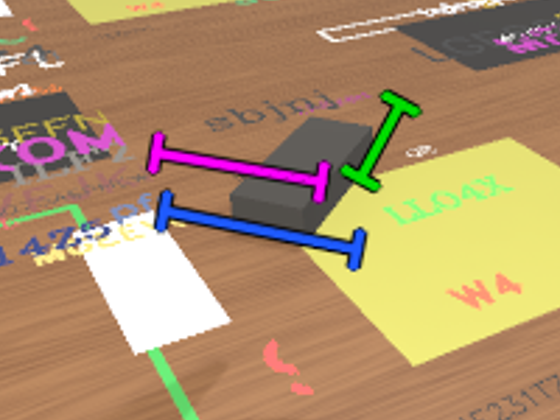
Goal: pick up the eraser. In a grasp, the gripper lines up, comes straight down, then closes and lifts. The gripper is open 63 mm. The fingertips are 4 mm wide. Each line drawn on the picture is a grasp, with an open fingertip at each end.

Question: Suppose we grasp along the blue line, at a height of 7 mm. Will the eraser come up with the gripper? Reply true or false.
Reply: false
